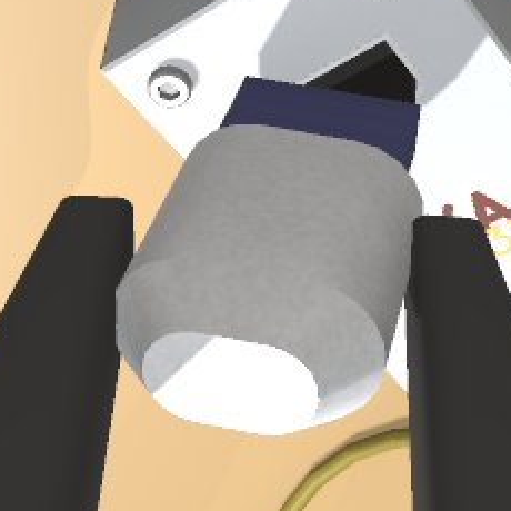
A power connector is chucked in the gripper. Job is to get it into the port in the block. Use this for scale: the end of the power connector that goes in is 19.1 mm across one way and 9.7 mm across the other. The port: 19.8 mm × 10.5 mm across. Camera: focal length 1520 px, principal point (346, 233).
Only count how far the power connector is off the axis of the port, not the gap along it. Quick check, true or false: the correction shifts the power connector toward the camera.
False
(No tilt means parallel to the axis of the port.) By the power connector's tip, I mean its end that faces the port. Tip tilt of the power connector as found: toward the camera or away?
As found, the tip is tilted 8° away from the camera.
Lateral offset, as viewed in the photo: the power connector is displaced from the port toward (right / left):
Left
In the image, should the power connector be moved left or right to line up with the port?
Right
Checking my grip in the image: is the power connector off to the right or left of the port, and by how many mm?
Left, 0.6 mm
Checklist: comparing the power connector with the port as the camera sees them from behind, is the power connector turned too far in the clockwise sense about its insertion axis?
Yes
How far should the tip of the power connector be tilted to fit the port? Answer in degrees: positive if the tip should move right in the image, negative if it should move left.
-10°
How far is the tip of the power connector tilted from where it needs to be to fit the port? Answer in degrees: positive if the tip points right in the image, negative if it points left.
+10°
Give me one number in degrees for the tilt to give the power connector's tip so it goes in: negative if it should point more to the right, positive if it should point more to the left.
+10°
